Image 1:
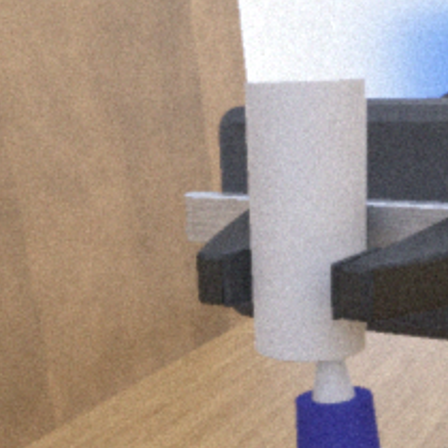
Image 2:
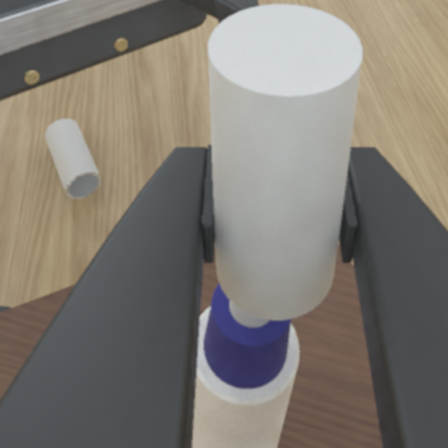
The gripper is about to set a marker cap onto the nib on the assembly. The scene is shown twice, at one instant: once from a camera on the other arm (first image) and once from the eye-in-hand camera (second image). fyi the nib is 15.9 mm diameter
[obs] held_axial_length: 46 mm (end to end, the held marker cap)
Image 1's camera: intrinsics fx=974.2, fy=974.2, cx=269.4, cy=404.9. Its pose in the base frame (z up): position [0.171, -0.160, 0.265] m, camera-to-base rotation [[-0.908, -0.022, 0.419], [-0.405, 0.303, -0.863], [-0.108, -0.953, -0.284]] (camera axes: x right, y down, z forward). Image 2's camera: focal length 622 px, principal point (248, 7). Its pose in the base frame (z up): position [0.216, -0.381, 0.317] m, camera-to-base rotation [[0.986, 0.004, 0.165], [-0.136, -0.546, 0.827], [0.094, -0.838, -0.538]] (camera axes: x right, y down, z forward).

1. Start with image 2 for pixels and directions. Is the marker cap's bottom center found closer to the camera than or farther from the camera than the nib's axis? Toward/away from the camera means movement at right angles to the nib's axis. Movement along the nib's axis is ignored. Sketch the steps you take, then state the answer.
Image 2: bottom at (274, 264), nib at (256, 276)
Image 1: bottom at (310, 346), nib at (329, 352)
Let g be the gap along the axis, d the offset away from image 2's camera, and s the offset to the right in image 2
s ≈ 2.7 mm
In image 2 it looks 2.4 mm out along the axis: 0.57 g + 0.82 d - 0.02 s = 2.4
In image 1 it looks 1.3 mm out along the axis: 0.97 g - 0.18 d + 0.15 s = 1.3
Solving: g = 1.3 mm, d = 2.1 mm
Answer: farther
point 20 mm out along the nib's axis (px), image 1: (319, 242)
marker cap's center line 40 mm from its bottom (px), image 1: (305, 117)
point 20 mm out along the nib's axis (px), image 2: (270, 196)
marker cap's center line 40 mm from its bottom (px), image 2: (283, 81)
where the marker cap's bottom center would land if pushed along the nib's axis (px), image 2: (274, 269)
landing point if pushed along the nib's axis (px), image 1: (310, 353)
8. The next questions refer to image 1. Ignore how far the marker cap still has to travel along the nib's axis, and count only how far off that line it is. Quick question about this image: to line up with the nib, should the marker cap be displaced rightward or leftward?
It should be displaced rightward.
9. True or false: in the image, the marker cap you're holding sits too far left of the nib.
True
